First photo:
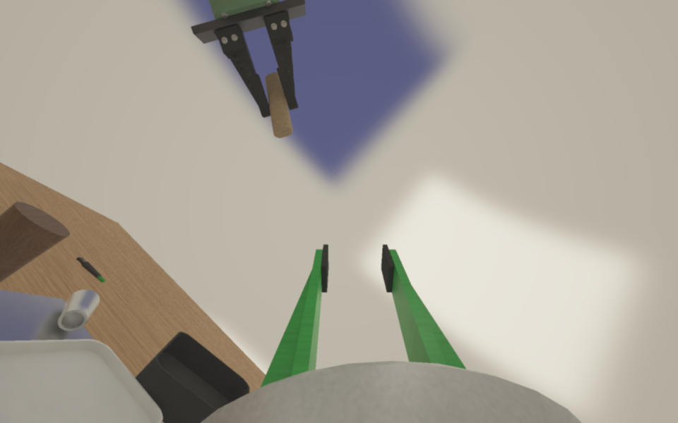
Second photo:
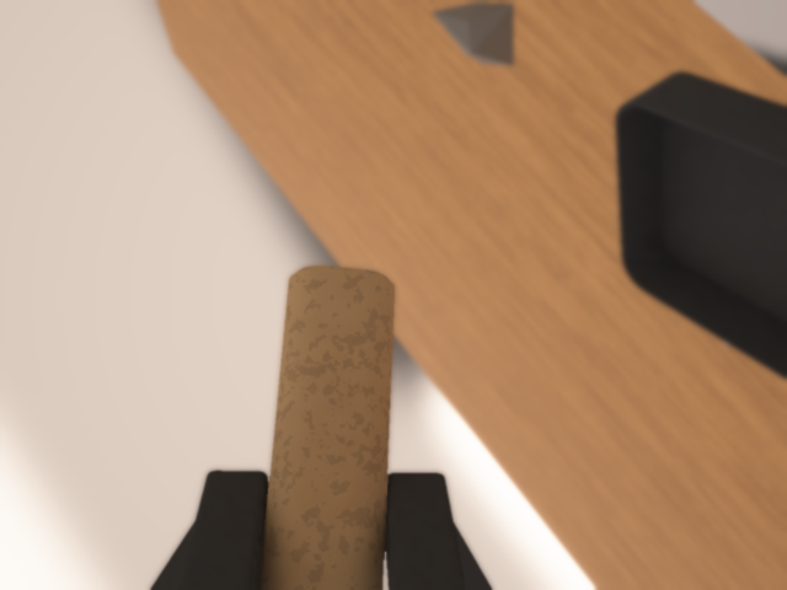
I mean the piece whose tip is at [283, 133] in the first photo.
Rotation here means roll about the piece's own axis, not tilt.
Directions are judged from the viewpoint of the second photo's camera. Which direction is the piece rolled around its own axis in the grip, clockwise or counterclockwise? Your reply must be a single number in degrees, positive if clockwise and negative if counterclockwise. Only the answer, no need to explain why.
4
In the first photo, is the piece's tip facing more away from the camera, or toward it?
Toward
